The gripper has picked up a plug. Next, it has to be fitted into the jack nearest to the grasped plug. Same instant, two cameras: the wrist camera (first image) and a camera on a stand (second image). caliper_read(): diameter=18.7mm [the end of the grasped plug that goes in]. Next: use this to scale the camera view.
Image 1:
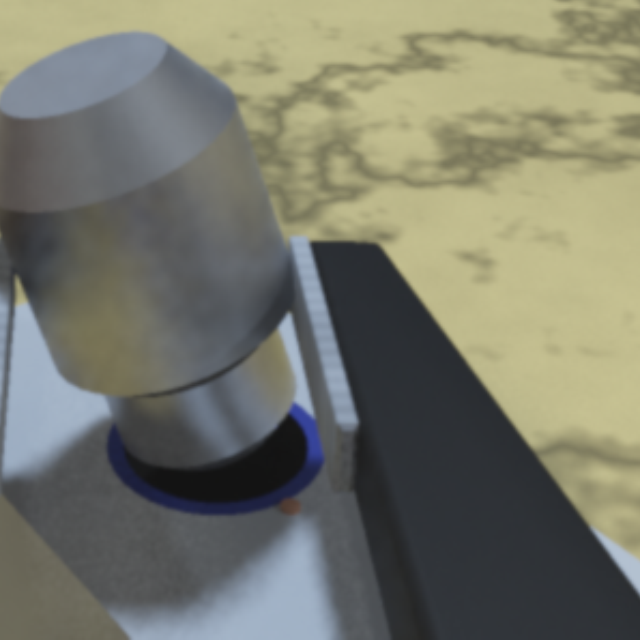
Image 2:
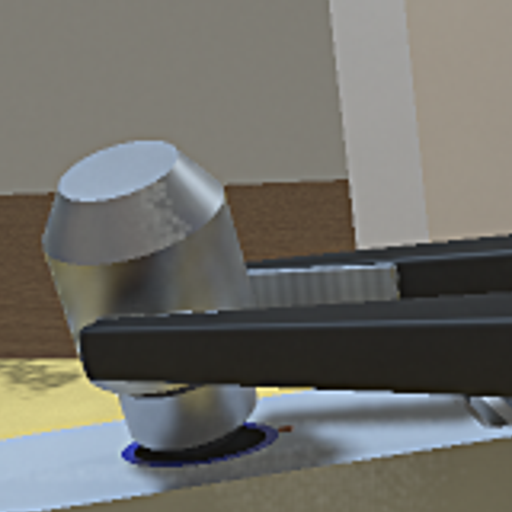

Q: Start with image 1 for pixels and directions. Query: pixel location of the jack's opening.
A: (215, 444)
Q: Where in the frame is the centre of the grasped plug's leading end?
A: (216, 426)
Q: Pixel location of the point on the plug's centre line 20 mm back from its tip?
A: (154, 263)
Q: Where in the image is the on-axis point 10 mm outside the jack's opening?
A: (215, 360)
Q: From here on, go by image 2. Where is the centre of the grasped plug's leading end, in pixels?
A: (198, 429)
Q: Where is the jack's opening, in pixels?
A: (199, 444)
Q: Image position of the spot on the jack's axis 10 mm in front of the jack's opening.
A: (190, 375)
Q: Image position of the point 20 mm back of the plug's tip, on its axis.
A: (160, 307)
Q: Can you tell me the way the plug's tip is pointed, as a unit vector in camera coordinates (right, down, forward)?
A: [0.29, 0.80, 0.53]
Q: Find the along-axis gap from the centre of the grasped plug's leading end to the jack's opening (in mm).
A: 2.1
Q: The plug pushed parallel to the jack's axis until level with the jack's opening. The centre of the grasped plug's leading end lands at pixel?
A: (200, 444)
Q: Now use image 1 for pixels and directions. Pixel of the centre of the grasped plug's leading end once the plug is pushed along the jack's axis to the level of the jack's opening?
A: (216, 444)
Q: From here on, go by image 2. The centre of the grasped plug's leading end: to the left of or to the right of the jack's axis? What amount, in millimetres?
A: 0.0 mm
